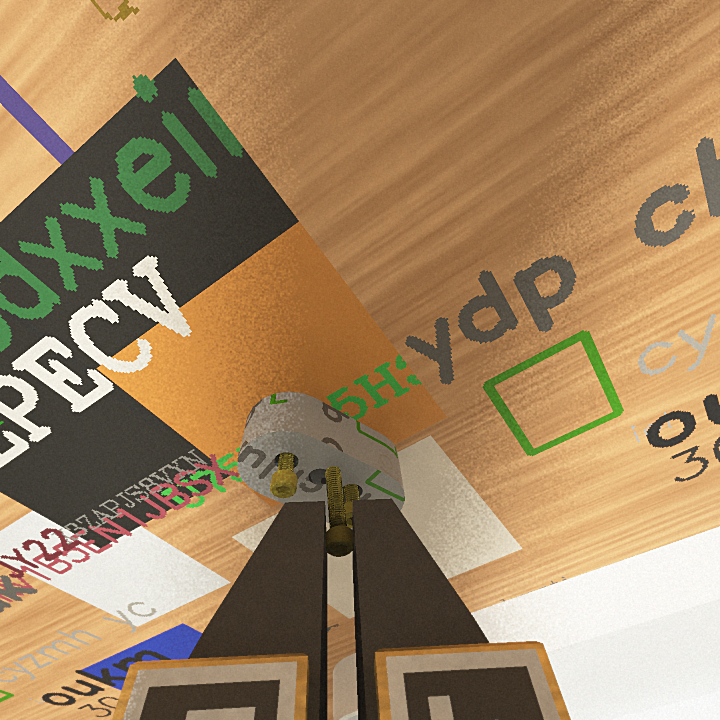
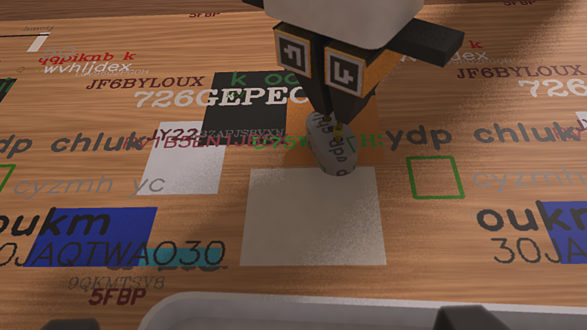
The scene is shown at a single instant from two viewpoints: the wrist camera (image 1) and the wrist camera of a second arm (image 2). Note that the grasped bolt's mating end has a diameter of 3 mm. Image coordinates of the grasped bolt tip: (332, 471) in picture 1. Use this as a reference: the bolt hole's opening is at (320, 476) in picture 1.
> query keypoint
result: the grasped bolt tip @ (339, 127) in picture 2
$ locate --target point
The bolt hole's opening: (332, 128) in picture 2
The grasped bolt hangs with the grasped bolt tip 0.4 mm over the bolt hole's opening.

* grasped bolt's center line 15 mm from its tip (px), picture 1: (339, 539)
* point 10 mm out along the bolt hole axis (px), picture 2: (332, 112)
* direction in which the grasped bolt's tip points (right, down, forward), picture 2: [0.00, 0.66, 0.75]
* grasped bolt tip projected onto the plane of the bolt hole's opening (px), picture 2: (339, 128)
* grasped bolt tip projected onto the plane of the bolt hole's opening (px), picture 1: (332, 469)
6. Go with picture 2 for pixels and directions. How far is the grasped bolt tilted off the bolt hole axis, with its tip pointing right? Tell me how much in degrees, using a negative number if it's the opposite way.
-3
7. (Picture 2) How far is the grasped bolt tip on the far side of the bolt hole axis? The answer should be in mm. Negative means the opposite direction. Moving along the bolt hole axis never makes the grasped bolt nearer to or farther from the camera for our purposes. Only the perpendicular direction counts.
0.3
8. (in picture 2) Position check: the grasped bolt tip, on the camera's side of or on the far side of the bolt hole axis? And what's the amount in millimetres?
far side, 0.3 mm
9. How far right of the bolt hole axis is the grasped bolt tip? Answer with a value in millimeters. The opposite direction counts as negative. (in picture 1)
2.5
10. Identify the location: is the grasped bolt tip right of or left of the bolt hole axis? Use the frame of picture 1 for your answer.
right
